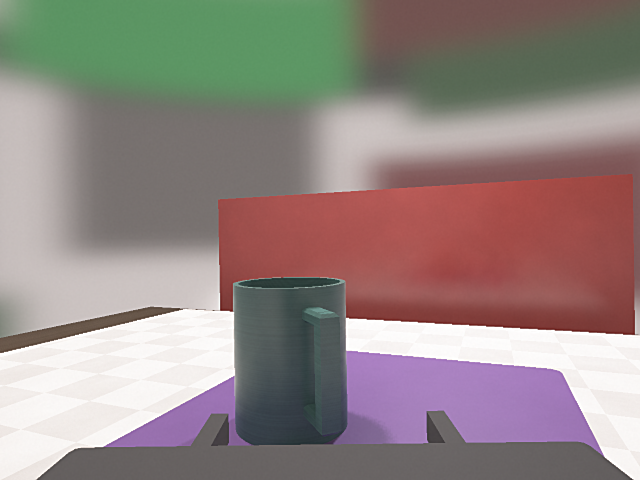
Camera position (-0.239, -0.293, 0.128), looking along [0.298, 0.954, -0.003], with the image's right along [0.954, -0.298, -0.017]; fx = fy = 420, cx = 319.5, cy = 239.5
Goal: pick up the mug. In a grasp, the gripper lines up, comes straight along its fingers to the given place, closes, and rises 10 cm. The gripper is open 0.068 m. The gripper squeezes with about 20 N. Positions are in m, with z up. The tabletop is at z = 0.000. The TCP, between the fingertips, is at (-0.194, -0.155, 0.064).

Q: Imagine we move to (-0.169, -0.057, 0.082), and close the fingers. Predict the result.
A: It's held firmly, and lifts cleanly.
